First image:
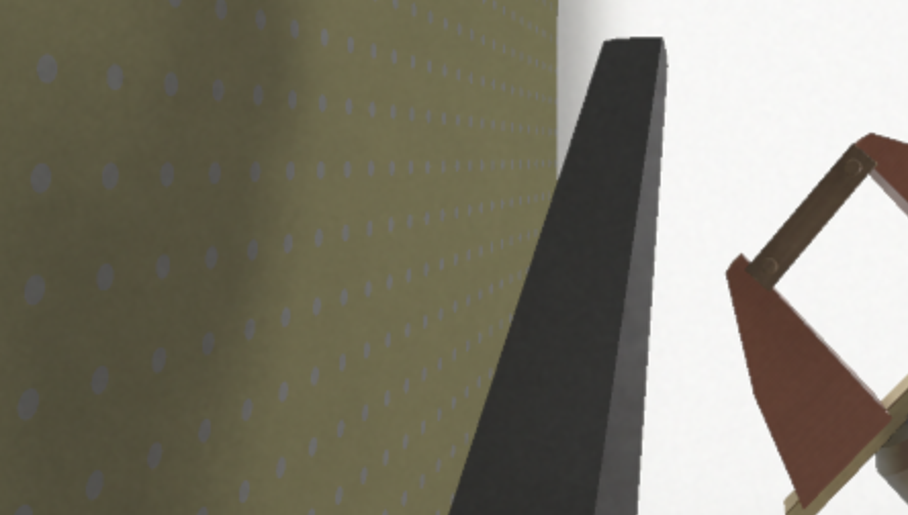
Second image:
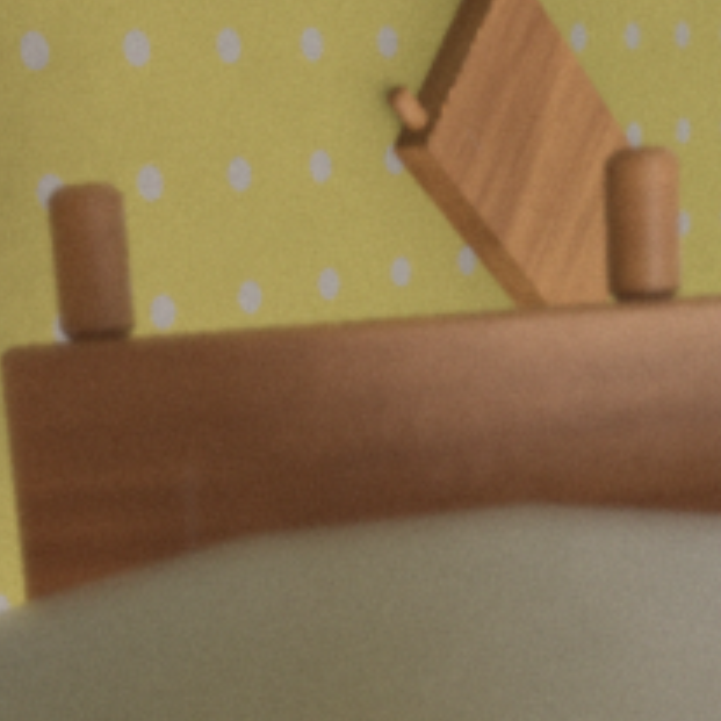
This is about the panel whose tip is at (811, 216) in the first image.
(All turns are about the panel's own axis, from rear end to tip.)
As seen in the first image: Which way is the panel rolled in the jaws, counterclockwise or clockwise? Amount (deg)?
Counterclockwise, 6 degrees
